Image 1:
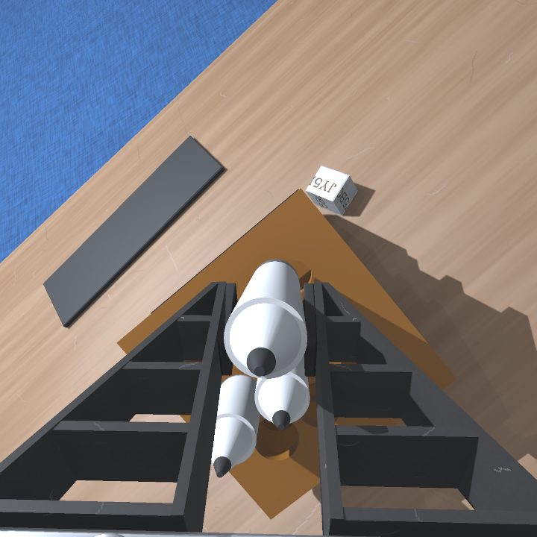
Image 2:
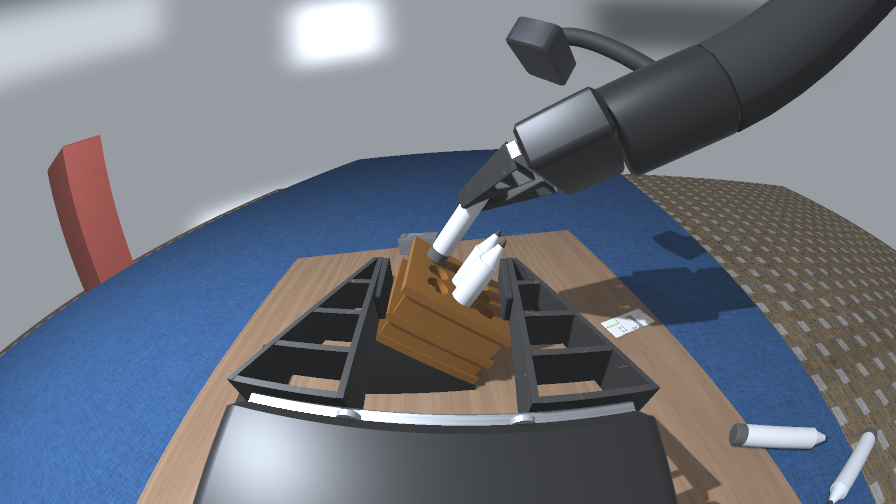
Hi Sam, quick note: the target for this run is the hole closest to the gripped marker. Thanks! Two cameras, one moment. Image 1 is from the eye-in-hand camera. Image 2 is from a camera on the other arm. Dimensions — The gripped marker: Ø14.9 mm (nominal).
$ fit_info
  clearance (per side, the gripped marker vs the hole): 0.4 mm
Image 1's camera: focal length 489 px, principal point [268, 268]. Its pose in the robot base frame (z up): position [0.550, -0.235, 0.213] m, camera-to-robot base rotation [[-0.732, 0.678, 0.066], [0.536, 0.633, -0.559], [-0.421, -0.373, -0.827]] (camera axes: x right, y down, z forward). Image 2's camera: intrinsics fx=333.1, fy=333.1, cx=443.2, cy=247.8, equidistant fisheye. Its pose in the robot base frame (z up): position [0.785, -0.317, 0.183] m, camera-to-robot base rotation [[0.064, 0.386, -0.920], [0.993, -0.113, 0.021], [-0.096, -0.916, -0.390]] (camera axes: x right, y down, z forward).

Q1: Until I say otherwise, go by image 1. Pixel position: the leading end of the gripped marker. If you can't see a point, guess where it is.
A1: [275, 281]
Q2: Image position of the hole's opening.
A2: [291, 283]
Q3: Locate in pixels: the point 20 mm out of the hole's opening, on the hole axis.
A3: [291, 293]
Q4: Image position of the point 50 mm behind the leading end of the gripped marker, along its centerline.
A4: [270, 313]
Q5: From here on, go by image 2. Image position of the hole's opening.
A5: [439, 260]
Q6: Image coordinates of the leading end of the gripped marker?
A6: [435, 259]
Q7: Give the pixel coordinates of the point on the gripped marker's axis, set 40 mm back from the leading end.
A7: [464, 215]
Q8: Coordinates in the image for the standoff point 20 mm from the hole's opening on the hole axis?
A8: [453, 239]
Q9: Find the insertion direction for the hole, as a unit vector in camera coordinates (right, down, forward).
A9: [-0.53, 0.78, 0.34]
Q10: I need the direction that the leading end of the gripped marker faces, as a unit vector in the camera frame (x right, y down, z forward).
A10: [-0.53, 0.78, 0.34]
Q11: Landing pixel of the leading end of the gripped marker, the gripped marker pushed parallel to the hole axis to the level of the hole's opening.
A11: [434, 260]
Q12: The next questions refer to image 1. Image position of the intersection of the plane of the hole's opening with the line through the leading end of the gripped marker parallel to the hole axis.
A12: [275, 281]
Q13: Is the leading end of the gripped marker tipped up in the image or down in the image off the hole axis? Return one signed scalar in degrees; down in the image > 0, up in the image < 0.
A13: 0.0
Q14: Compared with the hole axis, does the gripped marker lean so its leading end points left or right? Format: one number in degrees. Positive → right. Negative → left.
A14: 0.0
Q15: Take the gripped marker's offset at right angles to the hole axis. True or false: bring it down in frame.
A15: True
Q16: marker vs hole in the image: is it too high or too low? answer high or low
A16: high
